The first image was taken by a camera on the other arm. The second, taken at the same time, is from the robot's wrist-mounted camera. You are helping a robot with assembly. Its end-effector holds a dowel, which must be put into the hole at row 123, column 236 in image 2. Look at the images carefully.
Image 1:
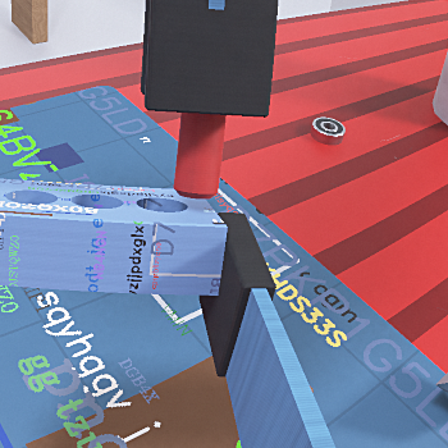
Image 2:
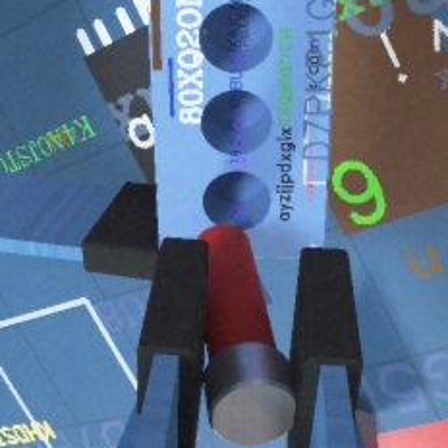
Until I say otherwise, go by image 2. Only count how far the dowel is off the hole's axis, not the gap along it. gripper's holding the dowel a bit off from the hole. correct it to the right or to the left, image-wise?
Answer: to the right
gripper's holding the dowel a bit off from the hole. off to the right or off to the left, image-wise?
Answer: to the left
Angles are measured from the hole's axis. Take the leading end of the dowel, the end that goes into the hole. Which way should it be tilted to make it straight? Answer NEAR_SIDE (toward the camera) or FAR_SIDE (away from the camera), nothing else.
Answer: FAR_SIDE
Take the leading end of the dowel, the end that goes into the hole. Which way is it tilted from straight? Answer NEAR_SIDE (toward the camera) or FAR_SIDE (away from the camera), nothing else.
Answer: NEAR_SIDE
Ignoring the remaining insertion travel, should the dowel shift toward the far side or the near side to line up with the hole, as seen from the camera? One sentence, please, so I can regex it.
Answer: It should shift toward the near side.
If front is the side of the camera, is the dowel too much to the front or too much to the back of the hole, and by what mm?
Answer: Too much to the back, 21 mm.
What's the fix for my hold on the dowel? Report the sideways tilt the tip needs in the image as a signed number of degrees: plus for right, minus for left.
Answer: 5.4°
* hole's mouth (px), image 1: (97, 201)
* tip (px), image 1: (195, 196)
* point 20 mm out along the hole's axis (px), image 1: (103, 113)
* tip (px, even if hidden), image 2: (221, 245)
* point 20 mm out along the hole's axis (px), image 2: (239, 179)
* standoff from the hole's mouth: 3 mm
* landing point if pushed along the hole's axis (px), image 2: (220, 235)
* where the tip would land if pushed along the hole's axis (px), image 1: (193, 209)
